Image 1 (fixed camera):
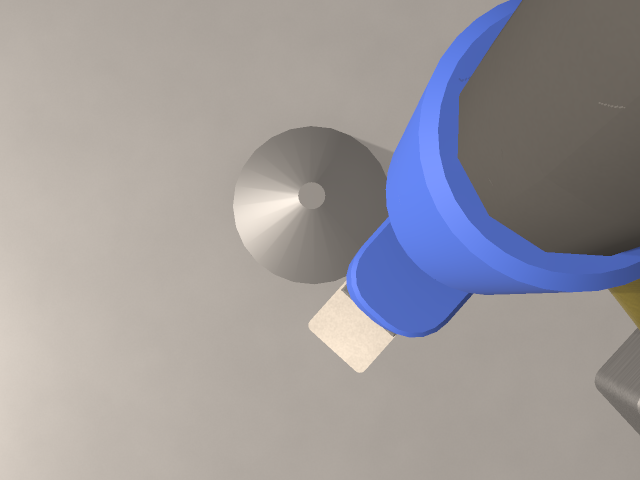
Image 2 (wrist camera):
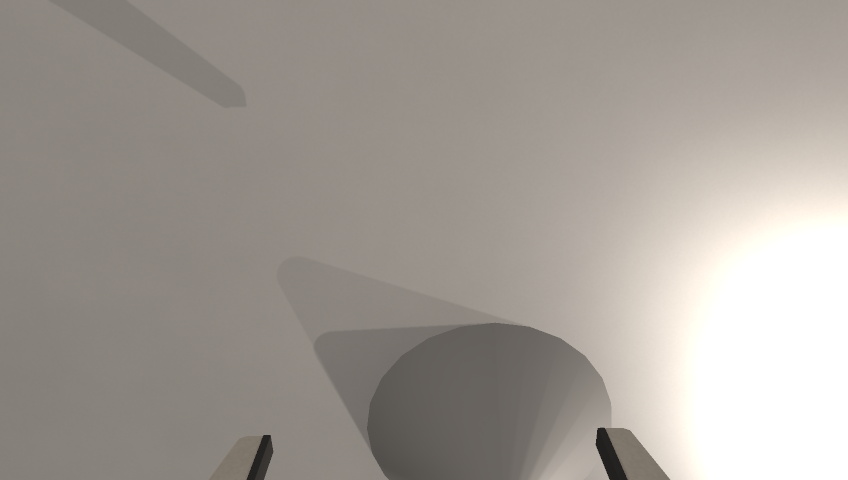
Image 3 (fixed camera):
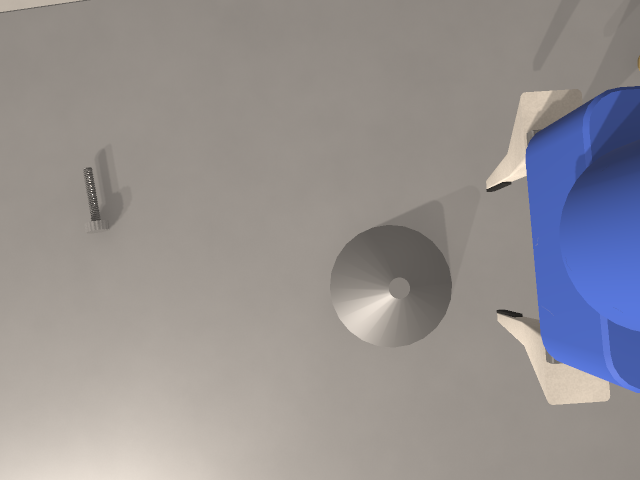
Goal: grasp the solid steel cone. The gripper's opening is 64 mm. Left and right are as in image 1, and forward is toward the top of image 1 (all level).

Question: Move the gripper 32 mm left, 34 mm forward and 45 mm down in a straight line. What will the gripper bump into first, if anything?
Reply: The solid steel cone
